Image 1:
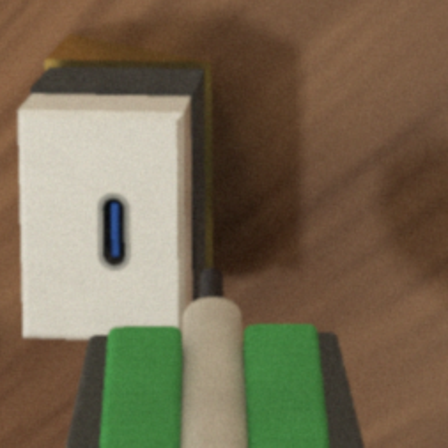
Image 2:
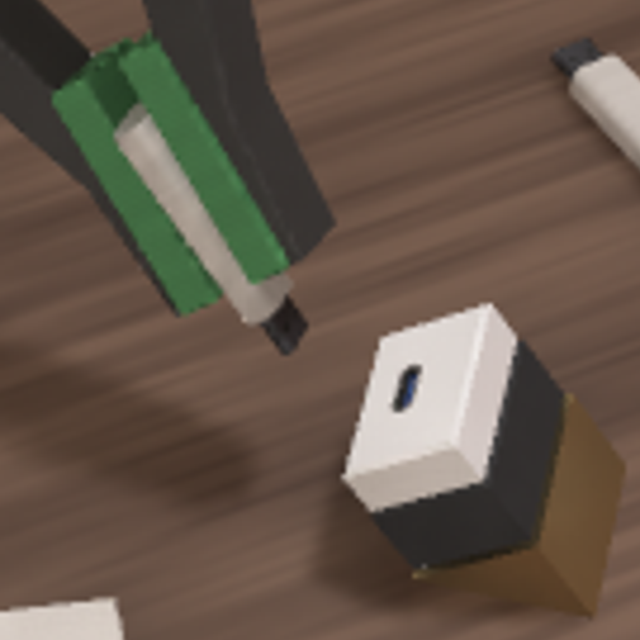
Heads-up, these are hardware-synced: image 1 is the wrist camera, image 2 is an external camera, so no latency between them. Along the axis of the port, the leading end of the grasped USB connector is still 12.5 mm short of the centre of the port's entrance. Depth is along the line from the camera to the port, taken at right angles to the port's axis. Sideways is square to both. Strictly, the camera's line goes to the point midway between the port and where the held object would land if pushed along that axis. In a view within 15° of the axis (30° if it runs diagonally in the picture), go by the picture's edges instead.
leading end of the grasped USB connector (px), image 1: (212, 298)
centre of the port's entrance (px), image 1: (113, 231)
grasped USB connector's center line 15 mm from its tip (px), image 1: (213, 383)
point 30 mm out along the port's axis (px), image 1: (67, 330)
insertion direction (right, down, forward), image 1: [0.10, -0.13, 0.99]
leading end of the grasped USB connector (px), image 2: (296, 340)
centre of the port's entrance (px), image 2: (406, 388)
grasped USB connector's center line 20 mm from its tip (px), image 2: (221, 235)
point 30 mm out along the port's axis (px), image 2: (298, 252)
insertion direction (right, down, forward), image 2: [0.56, 0.52, 0.65]
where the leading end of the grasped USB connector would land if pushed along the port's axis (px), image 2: (340, 394)
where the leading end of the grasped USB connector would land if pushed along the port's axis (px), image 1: (221, 259)
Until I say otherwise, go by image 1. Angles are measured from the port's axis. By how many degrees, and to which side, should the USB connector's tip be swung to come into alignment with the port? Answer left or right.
9.0 degrees, right
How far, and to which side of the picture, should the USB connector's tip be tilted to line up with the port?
9.0° to the right
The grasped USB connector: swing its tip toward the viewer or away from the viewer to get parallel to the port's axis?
away
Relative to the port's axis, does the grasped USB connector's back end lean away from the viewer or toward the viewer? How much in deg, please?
away, 10.4 deg
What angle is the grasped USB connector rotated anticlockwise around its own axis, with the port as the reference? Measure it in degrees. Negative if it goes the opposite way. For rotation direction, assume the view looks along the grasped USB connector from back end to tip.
0.0
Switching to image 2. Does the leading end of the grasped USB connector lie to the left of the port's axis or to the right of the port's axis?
left
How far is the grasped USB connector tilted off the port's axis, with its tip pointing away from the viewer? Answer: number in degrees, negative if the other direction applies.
-13.3
